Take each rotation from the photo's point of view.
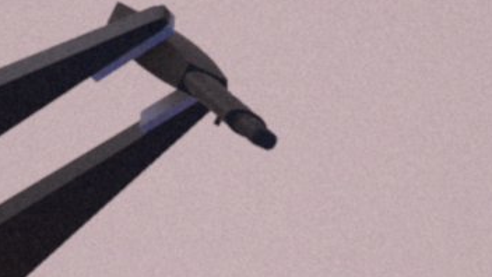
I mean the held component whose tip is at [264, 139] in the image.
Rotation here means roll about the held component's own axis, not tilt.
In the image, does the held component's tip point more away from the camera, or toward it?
Toward

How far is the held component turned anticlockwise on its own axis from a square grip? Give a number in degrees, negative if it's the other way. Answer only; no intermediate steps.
21.4
